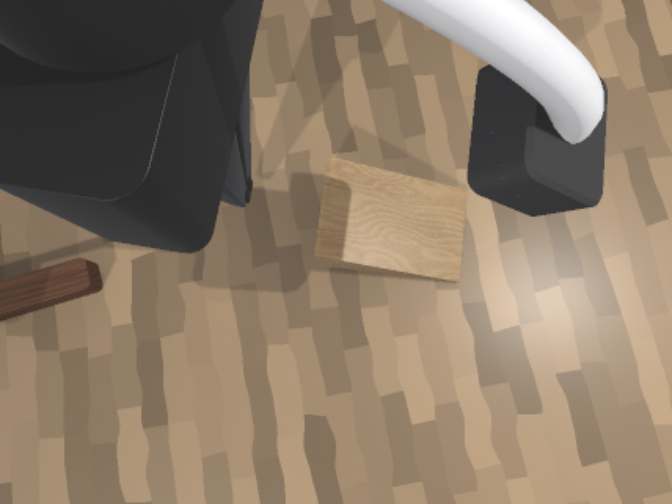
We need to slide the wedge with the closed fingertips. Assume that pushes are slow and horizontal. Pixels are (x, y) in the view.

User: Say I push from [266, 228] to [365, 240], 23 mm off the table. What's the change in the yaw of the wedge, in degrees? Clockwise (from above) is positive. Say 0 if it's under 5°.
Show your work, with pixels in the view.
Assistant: In the view, it goes mostly right.
The center of mass is at [373, 220]. Projected to the push's height, it's at [376, 214].
The push's line passes below the center of mass.
Pushing right, below the center of mass, turns it counterclockwise.
Answer: -15
